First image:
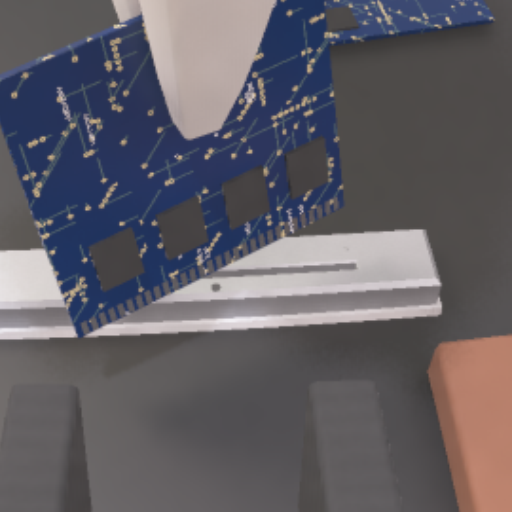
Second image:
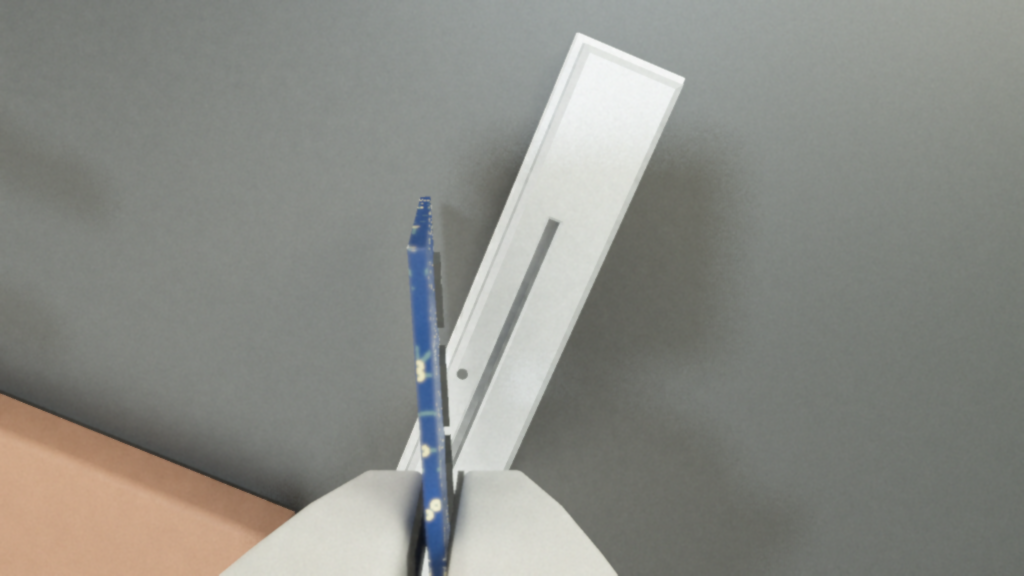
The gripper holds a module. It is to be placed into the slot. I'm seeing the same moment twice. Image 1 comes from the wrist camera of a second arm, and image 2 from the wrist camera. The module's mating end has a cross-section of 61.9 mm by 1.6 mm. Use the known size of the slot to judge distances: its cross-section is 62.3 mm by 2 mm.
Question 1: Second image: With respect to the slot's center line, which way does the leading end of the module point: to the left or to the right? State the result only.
Left
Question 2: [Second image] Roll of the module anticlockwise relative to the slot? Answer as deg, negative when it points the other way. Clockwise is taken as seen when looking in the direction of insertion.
24
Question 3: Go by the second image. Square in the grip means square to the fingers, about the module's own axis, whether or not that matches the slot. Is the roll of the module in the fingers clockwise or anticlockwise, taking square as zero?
Anticlockwise
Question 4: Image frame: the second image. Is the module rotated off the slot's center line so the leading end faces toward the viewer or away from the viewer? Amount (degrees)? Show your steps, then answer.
If it were straight, the module would be seen about 24° from end-on
It's seen about 17° from end-on
Its rear end leans 24 - 17 = 7° toward the viewer, so its leading end points away from the viewer
Final answer: Away, 7°
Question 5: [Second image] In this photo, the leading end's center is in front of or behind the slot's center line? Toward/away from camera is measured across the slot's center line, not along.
In front
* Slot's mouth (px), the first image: (214, 273)
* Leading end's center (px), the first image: (214, 269)
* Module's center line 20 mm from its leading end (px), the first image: (199, 197)
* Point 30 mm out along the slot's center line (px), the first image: (214, 170)
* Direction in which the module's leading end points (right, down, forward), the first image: [0.16, 0.76, 0.63]
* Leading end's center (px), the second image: (437, 387)
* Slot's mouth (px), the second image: (485, 382)
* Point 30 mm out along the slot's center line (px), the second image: (477, 465)
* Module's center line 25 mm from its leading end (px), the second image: (437, 441)
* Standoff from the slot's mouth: 10.4 mm
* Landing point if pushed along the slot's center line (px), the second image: (442, 363)
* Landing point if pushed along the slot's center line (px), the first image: (214, 302)
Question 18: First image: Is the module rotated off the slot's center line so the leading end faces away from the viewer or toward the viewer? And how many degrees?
Toward, 2°
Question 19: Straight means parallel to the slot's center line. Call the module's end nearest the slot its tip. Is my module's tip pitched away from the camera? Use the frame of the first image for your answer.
No.
